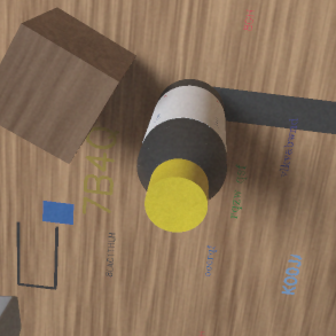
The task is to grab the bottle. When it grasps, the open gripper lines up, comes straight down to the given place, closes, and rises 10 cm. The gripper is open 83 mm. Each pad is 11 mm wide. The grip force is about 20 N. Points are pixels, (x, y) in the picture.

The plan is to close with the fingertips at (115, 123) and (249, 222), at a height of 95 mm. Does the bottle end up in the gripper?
Yes
